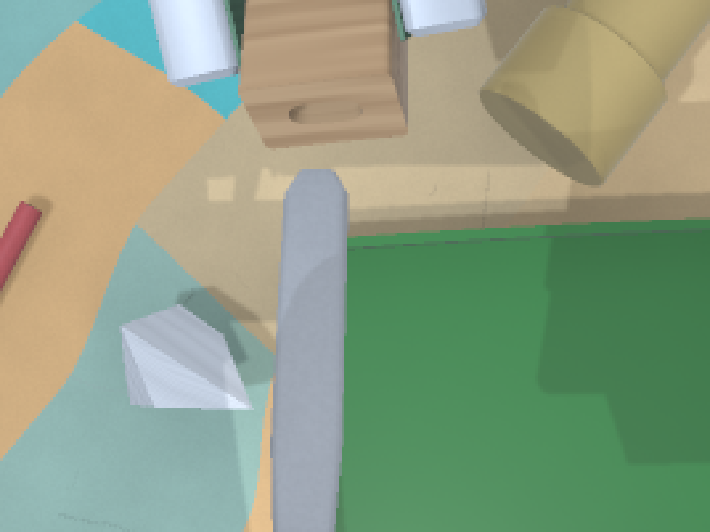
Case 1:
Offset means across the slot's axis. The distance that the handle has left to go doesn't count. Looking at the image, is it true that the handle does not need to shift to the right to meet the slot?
No
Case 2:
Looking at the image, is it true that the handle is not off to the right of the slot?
Yes
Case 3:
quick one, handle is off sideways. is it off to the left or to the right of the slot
to the left
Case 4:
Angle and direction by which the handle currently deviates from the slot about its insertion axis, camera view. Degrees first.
12° clockwise
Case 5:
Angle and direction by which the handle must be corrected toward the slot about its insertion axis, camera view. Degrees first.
12° counterclockwise
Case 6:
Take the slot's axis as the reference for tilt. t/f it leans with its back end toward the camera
true
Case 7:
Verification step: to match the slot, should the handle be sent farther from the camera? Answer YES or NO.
NO
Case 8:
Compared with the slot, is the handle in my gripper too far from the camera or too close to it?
It's too far from the camera.
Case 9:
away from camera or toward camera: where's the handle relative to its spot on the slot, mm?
away from camera, 1 mm
